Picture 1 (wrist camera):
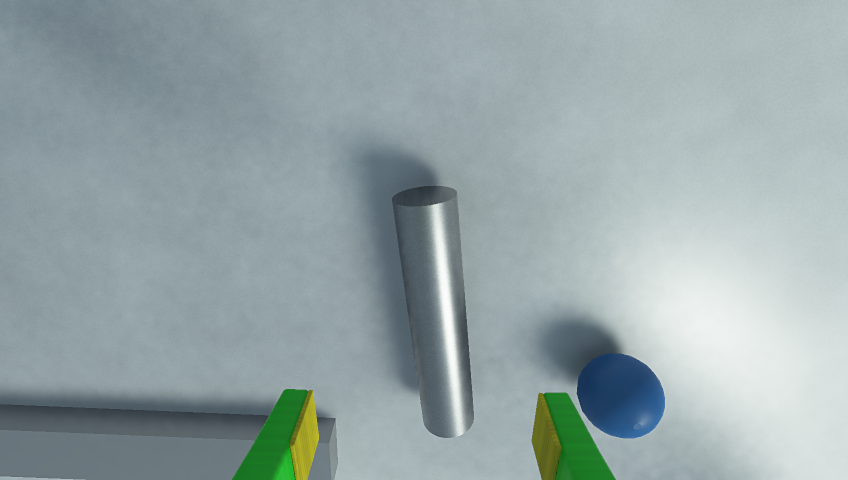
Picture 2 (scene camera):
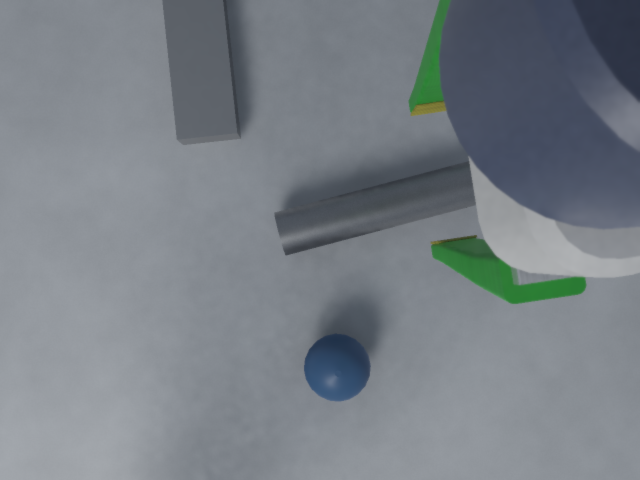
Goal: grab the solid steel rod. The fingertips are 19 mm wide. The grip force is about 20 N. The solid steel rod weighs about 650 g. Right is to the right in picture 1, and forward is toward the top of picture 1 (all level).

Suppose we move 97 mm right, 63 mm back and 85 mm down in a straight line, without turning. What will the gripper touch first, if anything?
The ball
